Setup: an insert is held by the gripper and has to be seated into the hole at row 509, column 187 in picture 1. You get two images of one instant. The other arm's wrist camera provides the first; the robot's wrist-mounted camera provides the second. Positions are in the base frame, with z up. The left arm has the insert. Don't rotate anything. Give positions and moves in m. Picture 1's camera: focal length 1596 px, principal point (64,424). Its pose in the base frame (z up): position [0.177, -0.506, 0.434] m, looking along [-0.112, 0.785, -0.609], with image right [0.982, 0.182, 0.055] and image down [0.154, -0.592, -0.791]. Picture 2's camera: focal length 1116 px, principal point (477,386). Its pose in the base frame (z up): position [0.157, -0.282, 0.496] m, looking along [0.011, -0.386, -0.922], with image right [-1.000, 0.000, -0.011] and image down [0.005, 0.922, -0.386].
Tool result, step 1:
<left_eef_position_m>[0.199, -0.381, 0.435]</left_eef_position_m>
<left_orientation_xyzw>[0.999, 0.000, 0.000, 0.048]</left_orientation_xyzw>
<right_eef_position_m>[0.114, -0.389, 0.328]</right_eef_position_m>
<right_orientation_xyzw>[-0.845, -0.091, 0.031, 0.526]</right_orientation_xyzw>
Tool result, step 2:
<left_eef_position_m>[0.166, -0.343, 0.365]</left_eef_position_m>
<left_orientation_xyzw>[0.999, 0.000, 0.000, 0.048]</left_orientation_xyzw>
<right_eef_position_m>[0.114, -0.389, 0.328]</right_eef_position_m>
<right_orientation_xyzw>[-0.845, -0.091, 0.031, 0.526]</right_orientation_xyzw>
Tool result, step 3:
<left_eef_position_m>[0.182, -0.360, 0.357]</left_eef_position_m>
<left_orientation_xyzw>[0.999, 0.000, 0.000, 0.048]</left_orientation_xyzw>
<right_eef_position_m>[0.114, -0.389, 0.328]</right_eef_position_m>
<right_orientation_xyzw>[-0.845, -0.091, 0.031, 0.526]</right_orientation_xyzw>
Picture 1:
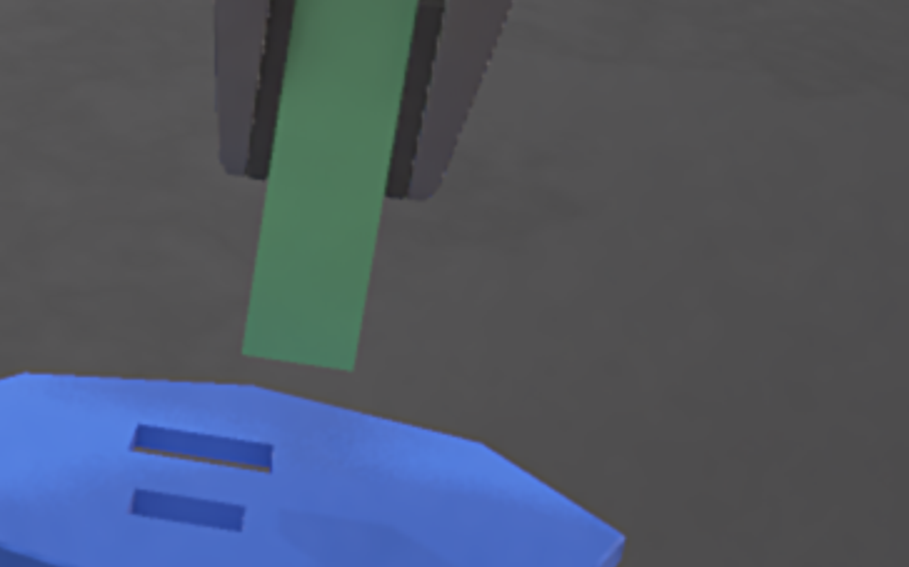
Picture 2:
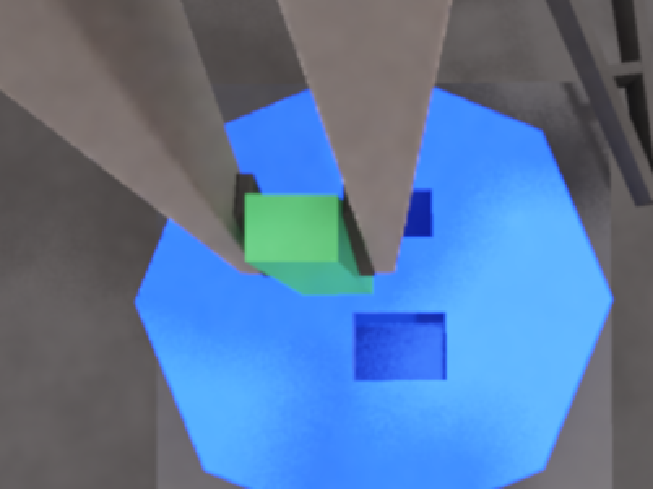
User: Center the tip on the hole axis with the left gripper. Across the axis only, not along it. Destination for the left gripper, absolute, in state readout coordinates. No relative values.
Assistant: [0.173, -0.371, 0.361]
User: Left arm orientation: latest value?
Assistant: [0.999, 0.000, 0.000, 0.048]
